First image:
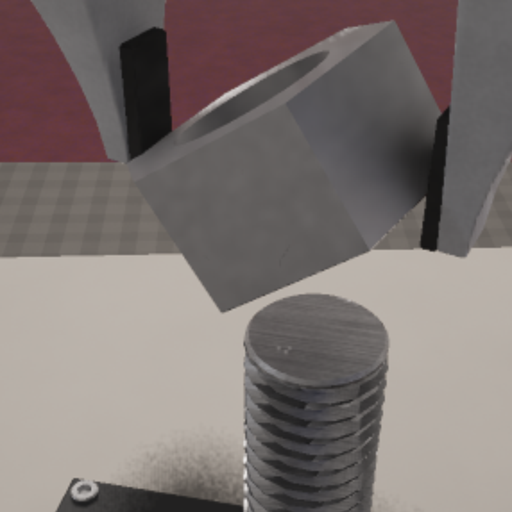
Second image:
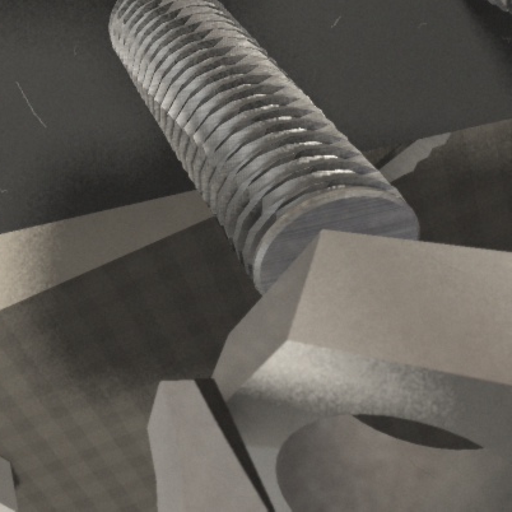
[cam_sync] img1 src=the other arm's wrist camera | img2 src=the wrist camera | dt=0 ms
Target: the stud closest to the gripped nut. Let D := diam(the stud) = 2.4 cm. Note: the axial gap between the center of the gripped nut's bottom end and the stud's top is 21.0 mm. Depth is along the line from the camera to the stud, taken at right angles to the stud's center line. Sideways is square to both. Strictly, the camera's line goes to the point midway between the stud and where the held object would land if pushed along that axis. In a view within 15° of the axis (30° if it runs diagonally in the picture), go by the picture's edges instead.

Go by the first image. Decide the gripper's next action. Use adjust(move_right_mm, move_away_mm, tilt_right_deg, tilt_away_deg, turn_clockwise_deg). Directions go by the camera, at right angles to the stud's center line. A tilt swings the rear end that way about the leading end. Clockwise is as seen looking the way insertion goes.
adjust(0.0, 0.1, 32, -13, 0)
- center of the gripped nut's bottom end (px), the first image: (323,221)
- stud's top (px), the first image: (317,334)
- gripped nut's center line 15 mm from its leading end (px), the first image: (270,131)
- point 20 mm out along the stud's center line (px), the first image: (323,227)
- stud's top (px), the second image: (337,258)
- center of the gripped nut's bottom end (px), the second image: (422,372)
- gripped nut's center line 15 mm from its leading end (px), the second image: (410,466)
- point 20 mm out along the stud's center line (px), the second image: (418,365)
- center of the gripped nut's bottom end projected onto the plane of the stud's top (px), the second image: (337,258)
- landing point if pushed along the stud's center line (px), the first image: (317,334)
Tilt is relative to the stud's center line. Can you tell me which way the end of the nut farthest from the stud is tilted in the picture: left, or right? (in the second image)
Left
